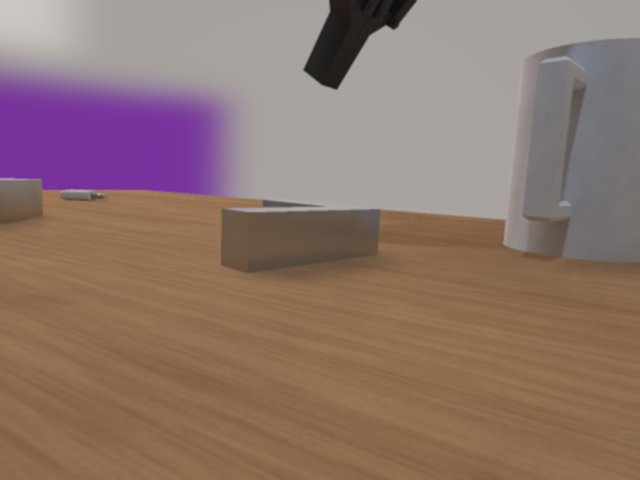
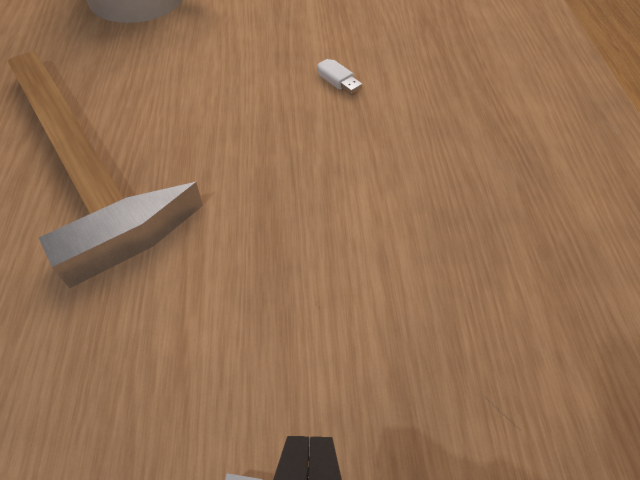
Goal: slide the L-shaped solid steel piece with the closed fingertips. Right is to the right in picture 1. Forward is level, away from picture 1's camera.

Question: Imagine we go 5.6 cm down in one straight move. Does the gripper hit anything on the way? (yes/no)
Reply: no
